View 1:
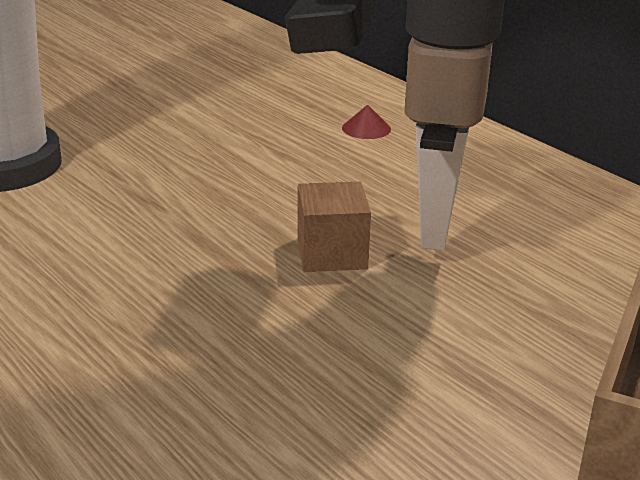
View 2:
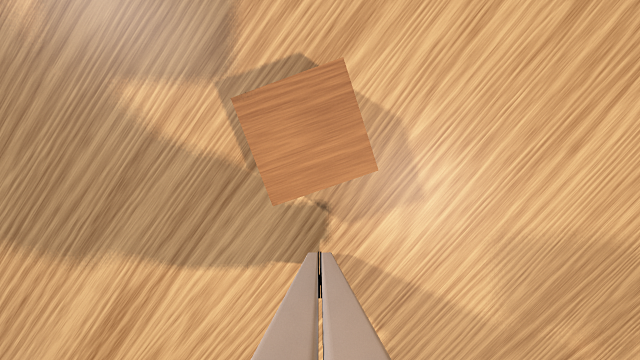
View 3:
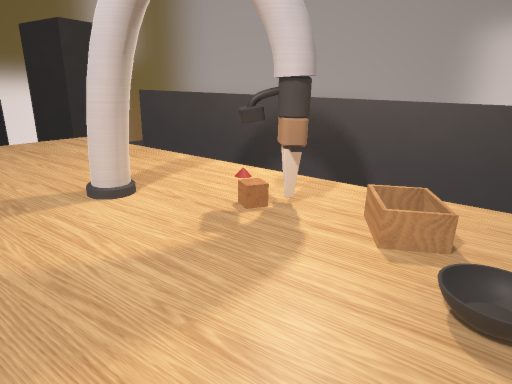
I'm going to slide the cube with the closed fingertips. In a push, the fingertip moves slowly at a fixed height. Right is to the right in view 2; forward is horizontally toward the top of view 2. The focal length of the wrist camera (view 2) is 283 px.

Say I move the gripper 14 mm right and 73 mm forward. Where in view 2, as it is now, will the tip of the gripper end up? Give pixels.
(350, 121)

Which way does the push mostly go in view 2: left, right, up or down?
up

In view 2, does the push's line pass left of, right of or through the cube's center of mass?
Right of it

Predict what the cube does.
It slides, and turns counterclockwise by about 40° (seen from above).

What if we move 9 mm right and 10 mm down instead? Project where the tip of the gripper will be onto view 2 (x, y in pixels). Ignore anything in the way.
(335, 256)
